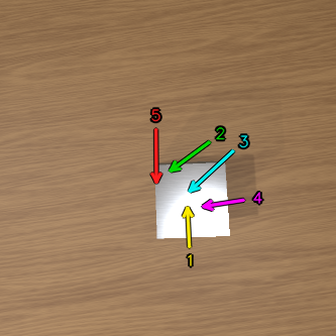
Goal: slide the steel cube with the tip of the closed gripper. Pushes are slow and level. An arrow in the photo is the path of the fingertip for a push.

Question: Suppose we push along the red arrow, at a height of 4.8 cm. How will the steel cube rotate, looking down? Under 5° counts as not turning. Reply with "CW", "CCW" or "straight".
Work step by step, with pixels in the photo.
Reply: The push goes from (156, 129) to (156, 181).
In the photo, it goes mostly down.
The center of mass is at (188, 195).
The push's line passes left of the center of mass.
Pushing down, left of the center of mass, turns it counterclockwise.
Answer: CCW
